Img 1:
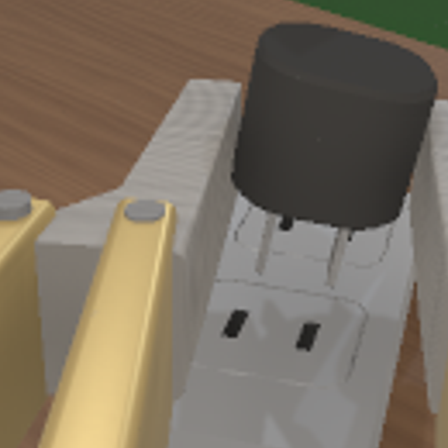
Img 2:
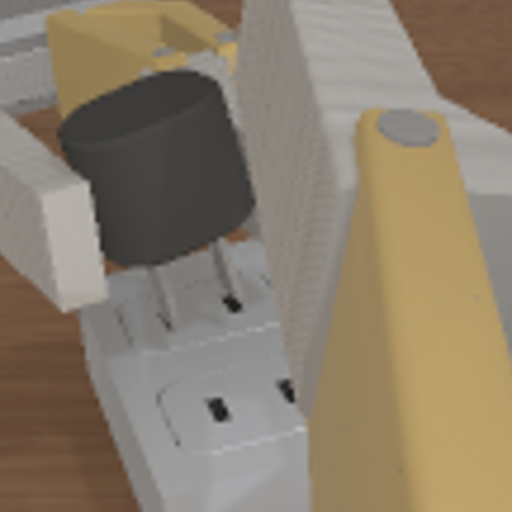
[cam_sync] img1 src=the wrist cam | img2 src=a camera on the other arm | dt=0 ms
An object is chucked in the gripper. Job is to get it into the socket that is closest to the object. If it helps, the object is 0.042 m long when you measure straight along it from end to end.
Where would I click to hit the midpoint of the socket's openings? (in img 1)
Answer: [271, 329]
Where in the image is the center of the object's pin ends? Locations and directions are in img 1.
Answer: [295, 270]
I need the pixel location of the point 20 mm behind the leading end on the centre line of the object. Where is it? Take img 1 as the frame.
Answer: [320, 175]
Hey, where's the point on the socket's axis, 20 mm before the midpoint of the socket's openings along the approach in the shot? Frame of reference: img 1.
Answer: [277, 229]
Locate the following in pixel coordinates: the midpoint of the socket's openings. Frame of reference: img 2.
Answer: [201, 311]
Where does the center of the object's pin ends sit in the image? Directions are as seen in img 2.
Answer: [203, 309]
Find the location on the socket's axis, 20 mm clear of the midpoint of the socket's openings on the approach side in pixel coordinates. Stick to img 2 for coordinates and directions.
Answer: [186, 215]
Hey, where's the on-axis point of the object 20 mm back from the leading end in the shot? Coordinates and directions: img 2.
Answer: [172, 214]
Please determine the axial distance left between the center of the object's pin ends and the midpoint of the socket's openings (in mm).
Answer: 6
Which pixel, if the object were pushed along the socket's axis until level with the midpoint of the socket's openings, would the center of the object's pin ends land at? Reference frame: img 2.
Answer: [207, 336]
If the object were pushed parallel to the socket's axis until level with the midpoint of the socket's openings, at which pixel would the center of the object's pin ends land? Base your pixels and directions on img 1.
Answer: [294, 296]
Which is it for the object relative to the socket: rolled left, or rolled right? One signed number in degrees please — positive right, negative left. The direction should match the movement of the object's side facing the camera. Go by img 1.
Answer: 10.0
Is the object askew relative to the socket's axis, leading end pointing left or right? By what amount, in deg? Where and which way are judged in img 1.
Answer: 8.5 degrees left
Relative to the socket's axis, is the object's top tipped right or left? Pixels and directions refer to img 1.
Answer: right
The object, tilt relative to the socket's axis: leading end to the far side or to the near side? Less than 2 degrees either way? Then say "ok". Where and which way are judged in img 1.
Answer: ok
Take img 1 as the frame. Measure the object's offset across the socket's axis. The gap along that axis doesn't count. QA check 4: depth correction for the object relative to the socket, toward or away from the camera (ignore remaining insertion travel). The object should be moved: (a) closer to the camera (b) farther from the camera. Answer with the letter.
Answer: a
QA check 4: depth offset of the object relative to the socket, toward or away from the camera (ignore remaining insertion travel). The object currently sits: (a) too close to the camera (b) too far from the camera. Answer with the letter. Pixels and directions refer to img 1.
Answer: b
